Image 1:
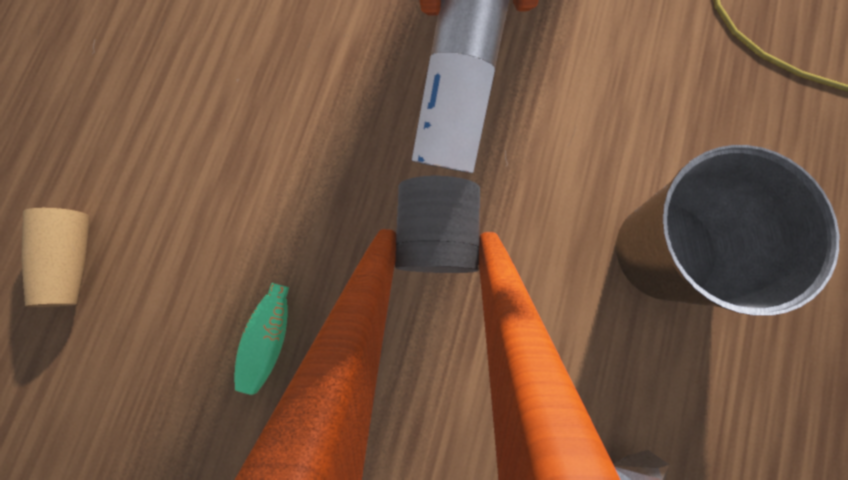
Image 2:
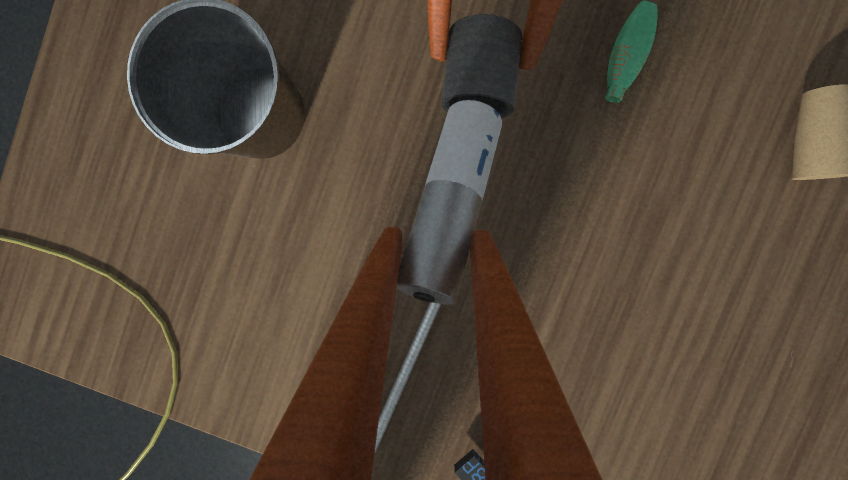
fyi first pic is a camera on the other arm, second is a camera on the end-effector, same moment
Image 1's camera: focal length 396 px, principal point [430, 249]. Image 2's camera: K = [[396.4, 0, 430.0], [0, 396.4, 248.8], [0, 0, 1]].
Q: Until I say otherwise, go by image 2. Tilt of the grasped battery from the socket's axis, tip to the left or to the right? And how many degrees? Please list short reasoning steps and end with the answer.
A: Tip at [474, 118]
50 mm back along its center line: [440, 239]
If it were straight, that would be at [460, 250]
The difference has a component of 19.7 px to the left
At about 2.78 px/mm, that's 19.7 / 2.78 = 7.1 mm
Its rear end leans asin(7.1 / 50) = 8° that way, so its tip points to the right
So: 8° right

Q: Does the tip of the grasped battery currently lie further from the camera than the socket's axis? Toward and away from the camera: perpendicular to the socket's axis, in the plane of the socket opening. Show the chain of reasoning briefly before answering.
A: Image 2: tip at [474, 118], socket at [477, 108]
Image 1: tip at [442, 167], socket at [439, 188]
Let g be the gap along the axis, d the offset away from image 2's camera, and s the offset to the right in image 2
s ≈ -0.5 mm
In image 2 it looks 3.9 mm out along the axis: 0.94 g + 0.33 d = 3.9
In image 1 it looks 7.0 mm out along the axis: 0.96 g - 0.28 d + 0.02 s = 7.0
Solving: g = 5.9 mm, d = -4.9 mm
So: No

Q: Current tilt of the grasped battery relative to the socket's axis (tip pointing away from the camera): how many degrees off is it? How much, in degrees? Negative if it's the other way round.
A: 19
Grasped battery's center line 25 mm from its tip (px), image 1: [457, 90]
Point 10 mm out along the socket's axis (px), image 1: [440, 160]
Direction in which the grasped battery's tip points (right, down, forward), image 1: [-0.19, 0.96, 0.19]
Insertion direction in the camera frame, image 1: [-0.03, 0.99, -0.13]
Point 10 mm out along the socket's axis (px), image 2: [474, 133]
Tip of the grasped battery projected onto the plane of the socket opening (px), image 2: [476, 103]
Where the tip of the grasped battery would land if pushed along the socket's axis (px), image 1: [441, 184]
